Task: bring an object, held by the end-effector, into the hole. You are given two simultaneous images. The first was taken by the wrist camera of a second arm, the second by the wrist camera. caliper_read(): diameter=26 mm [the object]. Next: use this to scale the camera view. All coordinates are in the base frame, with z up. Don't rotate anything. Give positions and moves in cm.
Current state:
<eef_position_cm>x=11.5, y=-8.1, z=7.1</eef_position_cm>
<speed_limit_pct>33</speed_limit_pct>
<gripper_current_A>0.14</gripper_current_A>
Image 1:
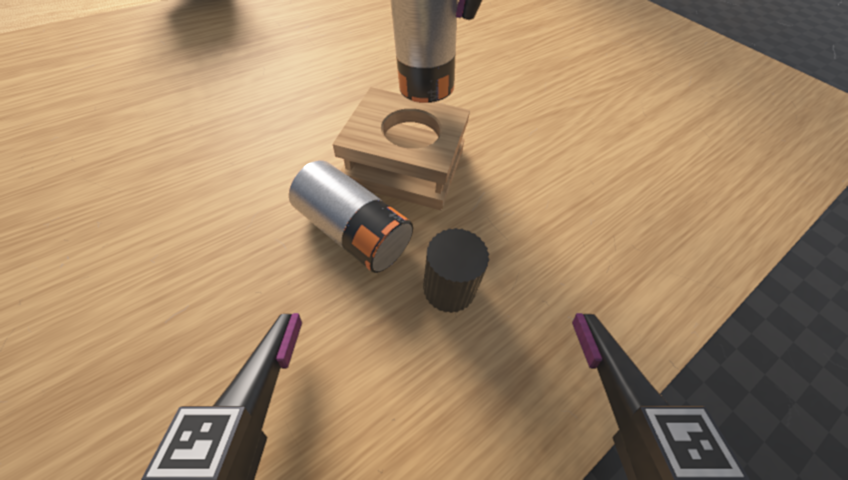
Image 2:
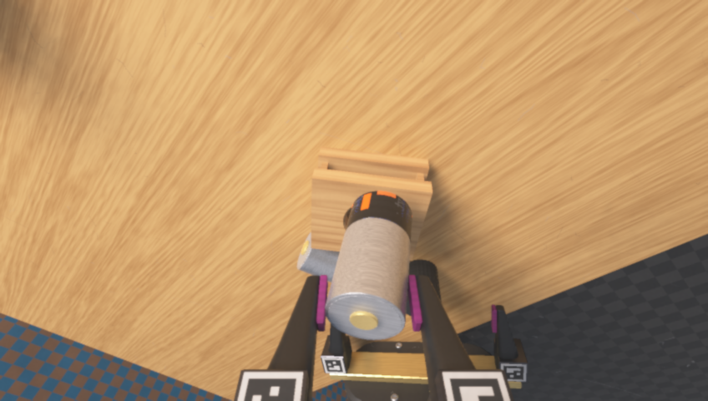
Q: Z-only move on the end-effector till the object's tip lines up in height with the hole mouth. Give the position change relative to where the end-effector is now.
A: x=0.0, y=0.0, z=-1.1
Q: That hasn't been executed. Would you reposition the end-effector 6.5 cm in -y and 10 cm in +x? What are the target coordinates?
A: x=21.5, y=-14.6, z=7.1
